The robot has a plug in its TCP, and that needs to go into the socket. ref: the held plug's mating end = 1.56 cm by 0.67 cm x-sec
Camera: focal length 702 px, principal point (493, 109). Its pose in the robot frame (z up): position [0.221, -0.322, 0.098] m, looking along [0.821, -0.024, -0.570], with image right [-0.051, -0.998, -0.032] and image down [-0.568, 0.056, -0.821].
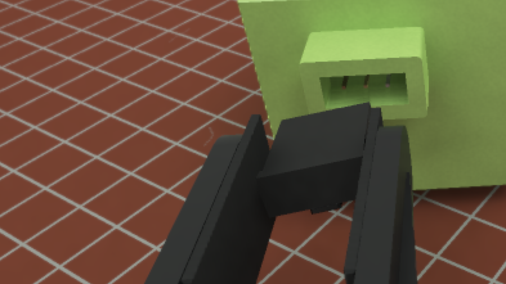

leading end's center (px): (331, 126)
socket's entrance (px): (364, 91)
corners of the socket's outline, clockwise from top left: (319, 77), (405, 72), (409, 104), (325, 108)
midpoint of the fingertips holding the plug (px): (325, 153)
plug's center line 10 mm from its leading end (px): (324, 154)
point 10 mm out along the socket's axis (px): (359, 121)
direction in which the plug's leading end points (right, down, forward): [-0.10, -0.44, 0.89]
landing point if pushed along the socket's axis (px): (339, 91)
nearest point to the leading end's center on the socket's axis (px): (358, 125)
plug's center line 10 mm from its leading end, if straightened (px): (322, 162)
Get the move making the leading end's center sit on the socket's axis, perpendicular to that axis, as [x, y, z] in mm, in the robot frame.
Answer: [0.0, -4.8, -0.2]
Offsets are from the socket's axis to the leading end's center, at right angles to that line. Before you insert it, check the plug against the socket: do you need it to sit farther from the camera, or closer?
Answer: Closer
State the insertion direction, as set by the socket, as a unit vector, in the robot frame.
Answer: [1.00, 0.00, 0.00]
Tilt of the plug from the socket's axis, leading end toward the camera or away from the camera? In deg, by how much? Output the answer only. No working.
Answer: 9° away
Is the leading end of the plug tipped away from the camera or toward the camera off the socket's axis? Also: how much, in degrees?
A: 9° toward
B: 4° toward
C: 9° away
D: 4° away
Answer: C
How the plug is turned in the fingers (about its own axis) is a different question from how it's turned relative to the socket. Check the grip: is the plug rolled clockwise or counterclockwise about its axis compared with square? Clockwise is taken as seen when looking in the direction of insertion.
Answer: counterclockwise
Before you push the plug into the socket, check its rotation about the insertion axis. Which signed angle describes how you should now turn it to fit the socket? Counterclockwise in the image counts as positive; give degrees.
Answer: -8°
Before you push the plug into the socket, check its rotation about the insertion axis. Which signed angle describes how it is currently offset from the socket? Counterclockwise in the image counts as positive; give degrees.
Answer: +8°
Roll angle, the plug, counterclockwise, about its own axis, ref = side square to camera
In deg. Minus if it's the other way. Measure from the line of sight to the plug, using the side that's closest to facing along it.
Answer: 27
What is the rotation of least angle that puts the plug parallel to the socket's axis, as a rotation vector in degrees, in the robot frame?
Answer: [0, -8, -3]
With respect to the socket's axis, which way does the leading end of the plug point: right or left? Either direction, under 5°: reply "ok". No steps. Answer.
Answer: ok
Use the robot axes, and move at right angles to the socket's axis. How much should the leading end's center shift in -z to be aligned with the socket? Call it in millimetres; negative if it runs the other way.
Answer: 0.2
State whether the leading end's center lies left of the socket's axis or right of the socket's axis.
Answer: left
